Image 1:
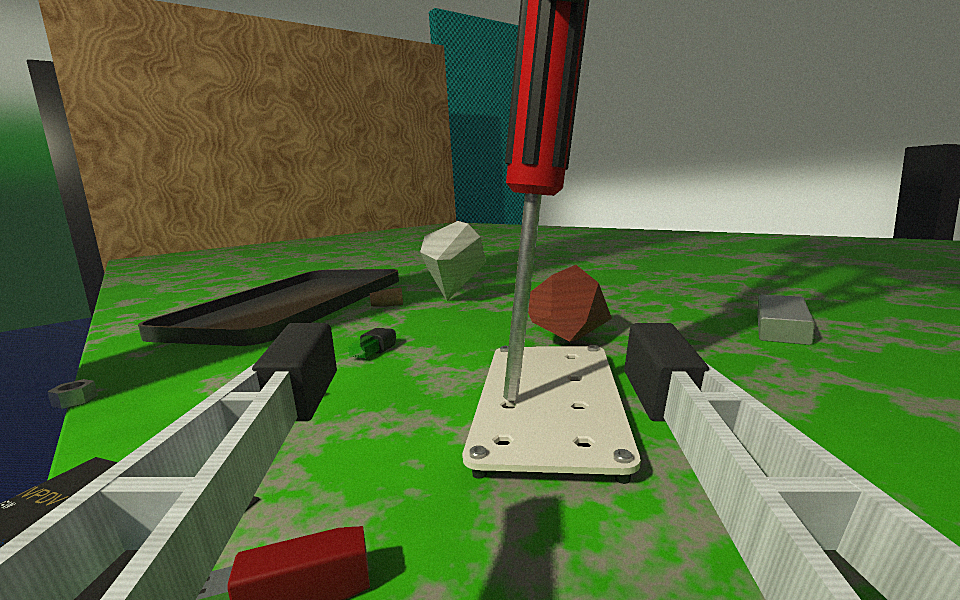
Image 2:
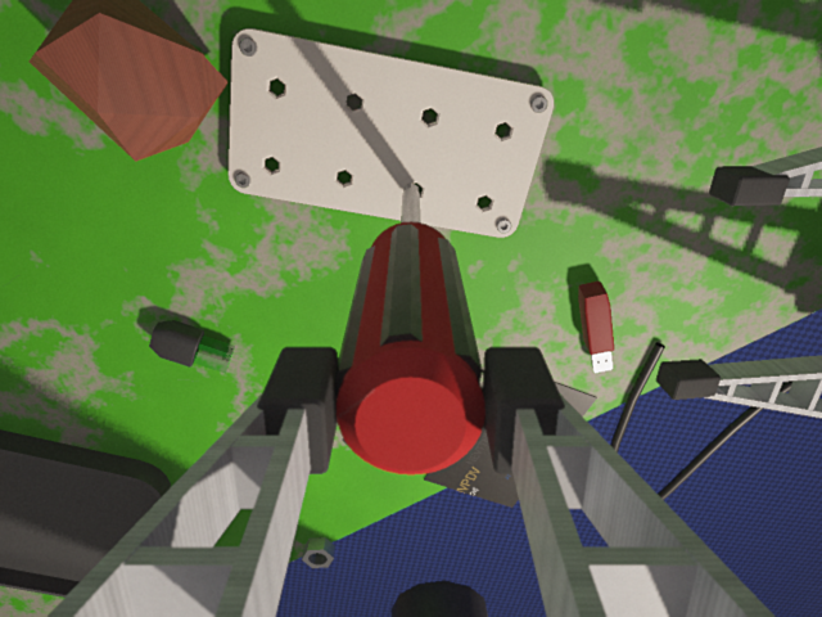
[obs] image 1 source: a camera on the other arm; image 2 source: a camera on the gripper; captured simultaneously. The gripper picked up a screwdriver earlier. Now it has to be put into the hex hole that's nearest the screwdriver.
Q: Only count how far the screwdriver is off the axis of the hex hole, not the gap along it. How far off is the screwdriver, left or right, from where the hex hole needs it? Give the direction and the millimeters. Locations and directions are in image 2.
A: 1.5 mm left

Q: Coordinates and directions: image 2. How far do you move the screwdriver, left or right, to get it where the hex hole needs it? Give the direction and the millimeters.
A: 1.5 mm right

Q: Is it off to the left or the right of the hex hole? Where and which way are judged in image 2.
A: left

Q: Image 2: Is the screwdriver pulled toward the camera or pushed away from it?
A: pulled

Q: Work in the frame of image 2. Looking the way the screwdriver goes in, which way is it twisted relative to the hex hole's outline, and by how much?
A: Counterclockwise, 11°

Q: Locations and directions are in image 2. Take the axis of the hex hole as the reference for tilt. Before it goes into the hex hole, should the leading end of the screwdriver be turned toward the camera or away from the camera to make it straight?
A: toward
